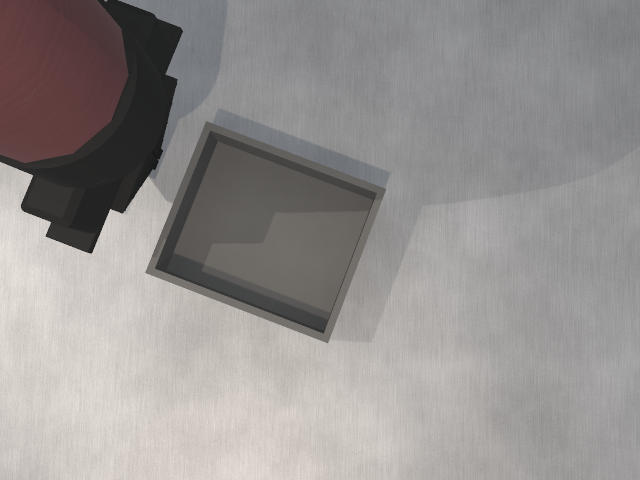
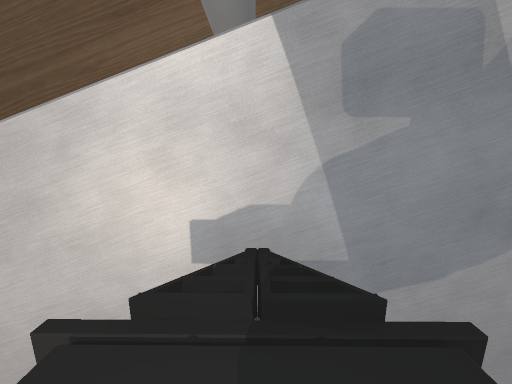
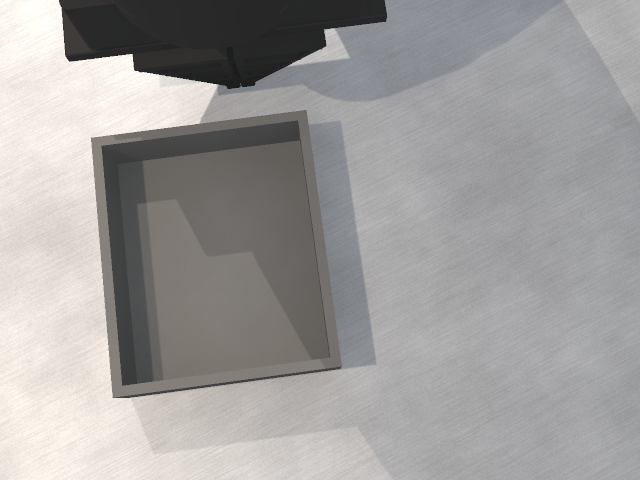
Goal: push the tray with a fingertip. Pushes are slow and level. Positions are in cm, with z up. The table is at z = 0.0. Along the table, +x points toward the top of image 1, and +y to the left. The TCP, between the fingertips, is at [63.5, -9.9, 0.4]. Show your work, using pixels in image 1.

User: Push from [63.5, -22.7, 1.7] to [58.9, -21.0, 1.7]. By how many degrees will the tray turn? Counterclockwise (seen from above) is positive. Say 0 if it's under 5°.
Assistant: Center of mass: [269, 233]
Path: [365, 149] to [334, 231]
Looking along the push, its line passes 3.4 cm left of the center of mass.
Pushing on the left turns it clockwise.
Answer: -22
